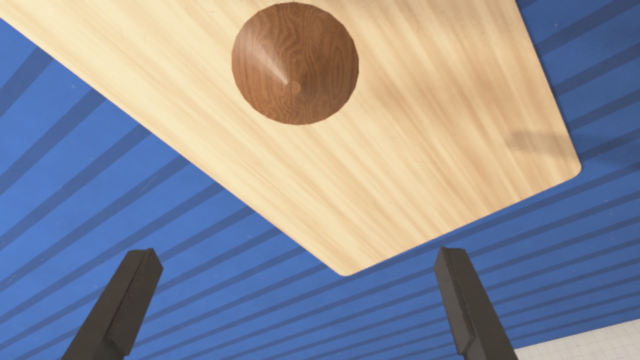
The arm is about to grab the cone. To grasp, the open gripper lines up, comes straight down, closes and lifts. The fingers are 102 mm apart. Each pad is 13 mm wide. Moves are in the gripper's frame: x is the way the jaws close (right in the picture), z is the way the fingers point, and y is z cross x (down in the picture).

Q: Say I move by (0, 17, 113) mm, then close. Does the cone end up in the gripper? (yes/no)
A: no
